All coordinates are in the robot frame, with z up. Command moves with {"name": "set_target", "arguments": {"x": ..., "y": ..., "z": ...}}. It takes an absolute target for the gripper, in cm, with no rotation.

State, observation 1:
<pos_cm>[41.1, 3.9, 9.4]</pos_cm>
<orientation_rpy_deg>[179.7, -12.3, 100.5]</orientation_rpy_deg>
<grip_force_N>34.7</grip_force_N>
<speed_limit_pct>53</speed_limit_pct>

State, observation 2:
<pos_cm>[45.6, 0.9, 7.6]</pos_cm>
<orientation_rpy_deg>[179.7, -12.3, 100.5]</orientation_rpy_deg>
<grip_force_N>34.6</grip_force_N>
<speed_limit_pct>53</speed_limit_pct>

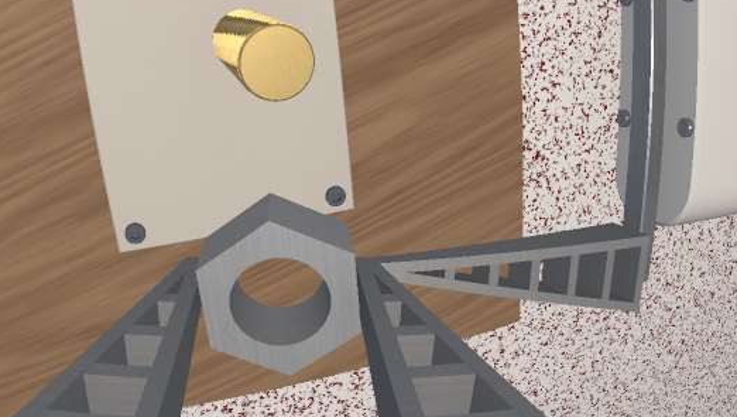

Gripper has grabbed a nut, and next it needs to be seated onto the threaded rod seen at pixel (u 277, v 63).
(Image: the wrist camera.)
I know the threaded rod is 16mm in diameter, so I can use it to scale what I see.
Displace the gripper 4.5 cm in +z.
{"name": "set_target", "arguments": {"x": 45.6, "y": 0.9, "z": 12.1}}
